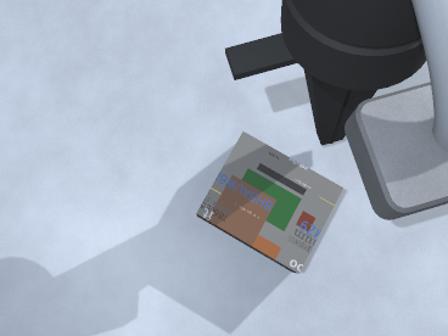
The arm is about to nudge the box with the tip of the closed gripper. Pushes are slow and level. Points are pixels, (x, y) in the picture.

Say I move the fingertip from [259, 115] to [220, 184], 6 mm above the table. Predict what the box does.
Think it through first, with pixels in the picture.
In the picture, it goes mostly down.
The center of mass is at [267, 202].
The push's line passes left of the center of mass.
Pushing down, left of the center of mass, turns it counterclockwise.
Answer: It slides, and turns counterclockwise by about 35° (seen from above).
